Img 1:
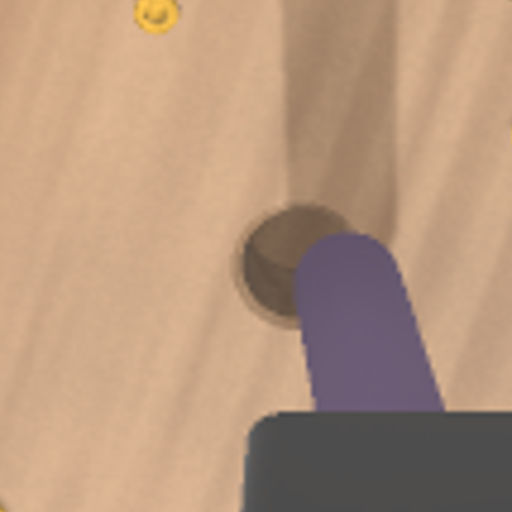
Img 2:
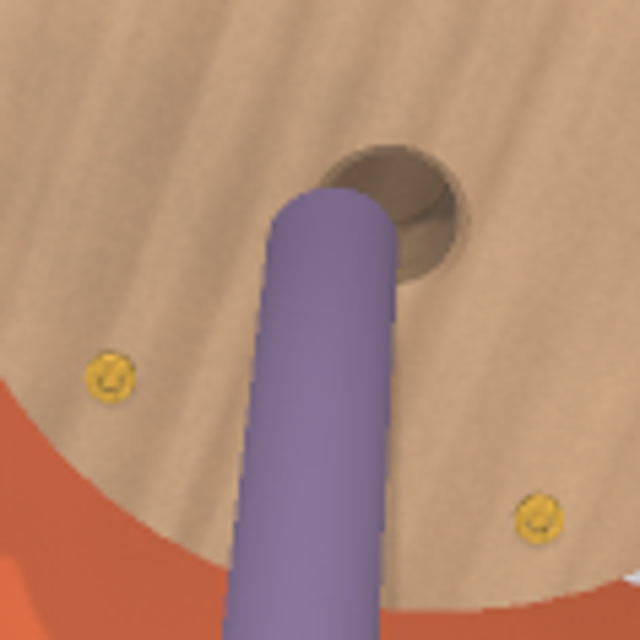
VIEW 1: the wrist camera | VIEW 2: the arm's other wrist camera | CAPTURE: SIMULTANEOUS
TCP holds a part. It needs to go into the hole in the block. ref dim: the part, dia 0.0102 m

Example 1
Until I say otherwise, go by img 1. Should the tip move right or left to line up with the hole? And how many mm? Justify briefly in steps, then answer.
Tip at [347, 285], hole at [299, 267]
Gap along the axis ≈ 5.6 mm
Pushed straight in, it lands at [346, 266]
Its miss has a component of 47.0 px right
Scale that way ≈ 10.5 px/mm
Offset = 47.0 / 10.5 = 4.5 mm
Final answer: left, 4.5 mm
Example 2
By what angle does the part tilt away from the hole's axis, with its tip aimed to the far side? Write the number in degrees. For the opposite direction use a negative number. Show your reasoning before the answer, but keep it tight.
Tip at [347, 285]
30 mm back along its center line: [367, 363]
If it were straight, that would be at [353, 399]
The difference has a component of 35.3 px to the near side
At about 10.98 px/mm, that's 35.3 / 10.98 = 3.2 mm
Its back end leans asin(3.2 / 30) = 6° that way, so its tip points to the far side
Final answer: 6
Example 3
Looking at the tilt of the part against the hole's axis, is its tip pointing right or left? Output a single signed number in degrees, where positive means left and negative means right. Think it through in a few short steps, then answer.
Tip at [347, 285]
30 mm back along its center line: [367, 363]
If it were straight, that would be at [353, 399]
The difference has a component of 14.8 px right
At about 11.73 px/mm, that's 14.8 / 11.73 = 1.3 mm
Its back end leans asin(1.3 / 30) = 2° that way, so its tip points left
Final answer: 2
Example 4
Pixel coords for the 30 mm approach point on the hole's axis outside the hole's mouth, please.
[300, 377]
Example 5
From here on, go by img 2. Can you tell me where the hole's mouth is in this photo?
[388, 223]
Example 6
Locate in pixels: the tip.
[332, 247]
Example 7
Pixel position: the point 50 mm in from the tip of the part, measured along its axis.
[305, 575]
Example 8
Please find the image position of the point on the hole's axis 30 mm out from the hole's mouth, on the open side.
[396, 362]
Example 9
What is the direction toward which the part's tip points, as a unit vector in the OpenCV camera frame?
[0.07, -0.59, 0.81]
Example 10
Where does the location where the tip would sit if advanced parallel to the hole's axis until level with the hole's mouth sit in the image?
[332, 223]
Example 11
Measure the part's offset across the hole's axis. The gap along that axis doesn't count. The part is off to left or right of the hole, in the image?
Left
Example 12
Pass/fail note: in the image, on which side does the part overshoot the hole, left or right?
Left
